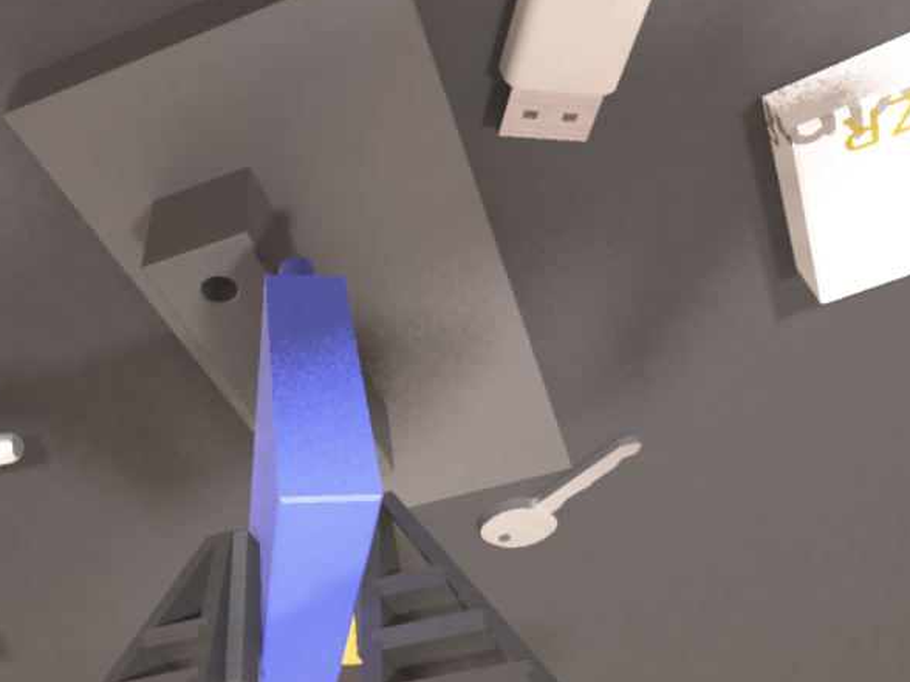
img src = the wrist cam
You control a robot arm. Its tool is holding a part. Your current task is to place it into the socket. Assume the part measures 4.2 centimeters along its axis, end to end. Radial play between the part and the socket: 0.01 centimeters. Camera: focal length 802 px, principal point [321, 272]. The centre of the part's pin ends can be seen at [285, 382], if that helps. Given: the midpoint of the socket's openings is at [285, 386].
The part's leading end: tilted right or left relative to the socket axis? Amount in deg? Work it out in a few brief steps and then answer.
Leading end at [285, 382]
30 mm back along its center line: [299, 555]
If it were straight, that would be at [286, 561]
The difference has a component of 12.7 px right
At about 7.69 px/mm, that's 12.7 / 7.69 = 1.7 mm
Its rear end leans asin(1.7 / 30) = 3° that way, so its leading end points left
Final answer: Left, 3°
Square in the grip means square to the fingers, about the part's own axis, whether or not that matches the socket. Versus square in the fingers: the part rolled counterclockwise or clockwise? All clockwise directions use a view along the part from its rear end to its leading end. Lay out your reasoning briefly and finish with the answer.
Across its leading end, its midline runs from [270, 382] to [300, 381]
Square in the fingers, that would run from [271, 386] to [299, 377]
So it's rolled about 27° clockwise
Final answer: Clockwise
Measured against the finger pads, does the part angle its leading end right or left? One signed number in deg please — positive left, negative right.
4
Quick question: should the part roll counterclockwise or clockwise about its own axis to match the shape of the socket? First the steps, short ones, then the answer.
Across its leading end, its midline runs from [270, 382] to [300, 381]
Matched to the socket, that would run from [271, 386] to [299, 377]
So it's rolled about 28° clockwise
Final answer: Counterclockwise
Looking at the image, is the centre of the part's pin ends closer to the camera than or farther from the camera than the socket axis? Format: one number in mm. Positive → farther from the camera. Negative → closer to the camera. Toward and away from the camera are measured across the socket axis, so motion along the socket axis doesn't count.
-2.8
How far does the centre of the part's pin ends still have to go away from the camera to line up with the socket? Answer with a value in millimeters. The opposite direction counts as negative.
2.8
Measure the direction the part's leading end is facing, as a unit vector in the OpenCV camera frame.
[-0.09, -0.65, 0.76]
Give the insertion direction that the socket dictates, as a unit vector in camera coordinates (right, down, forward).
[-0.04, -0.68, 0.73]
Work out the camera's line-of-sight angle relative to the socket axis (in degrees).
51°
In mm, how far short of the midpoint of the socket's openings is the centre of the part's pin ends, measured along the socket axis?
1.4 mm
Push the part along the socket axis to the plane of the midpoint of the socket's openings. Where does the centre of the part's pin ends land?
[285, 375]
